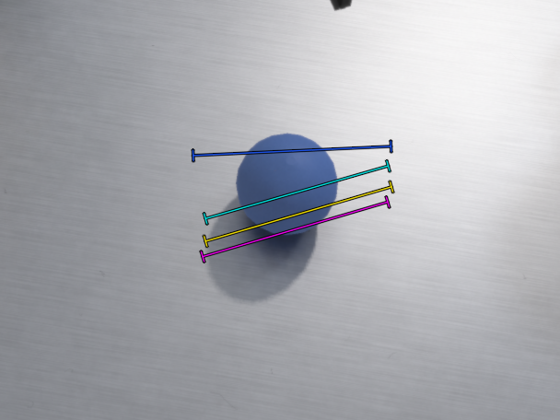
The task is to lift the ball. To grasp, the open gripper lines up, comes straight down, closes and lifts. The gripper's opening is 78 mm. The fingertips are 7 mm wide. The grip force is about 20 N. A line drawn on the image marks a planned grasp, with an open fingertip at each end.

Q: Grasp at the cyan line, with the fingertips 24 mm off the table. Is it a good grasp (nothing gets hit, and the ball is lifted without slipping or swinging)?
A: Yes
